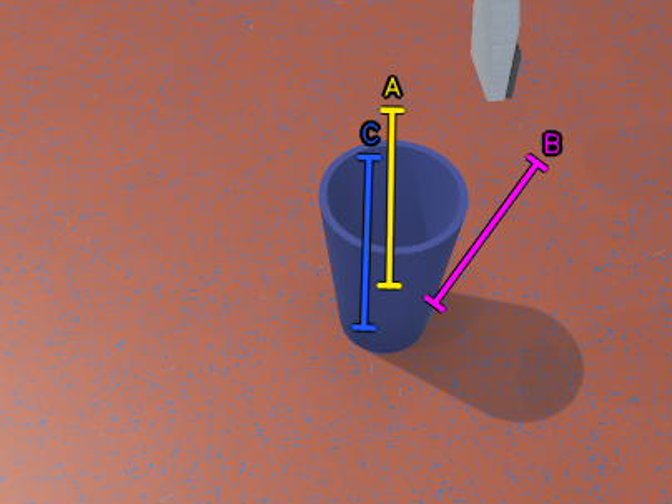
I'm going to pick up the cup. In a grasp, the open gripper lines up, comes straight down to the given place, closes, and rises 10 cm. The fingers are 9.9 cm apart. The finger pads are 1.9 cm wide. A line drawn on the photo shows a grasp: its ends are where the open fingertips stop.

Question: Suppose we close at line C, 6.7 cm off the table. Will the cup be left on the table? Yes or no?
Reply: No
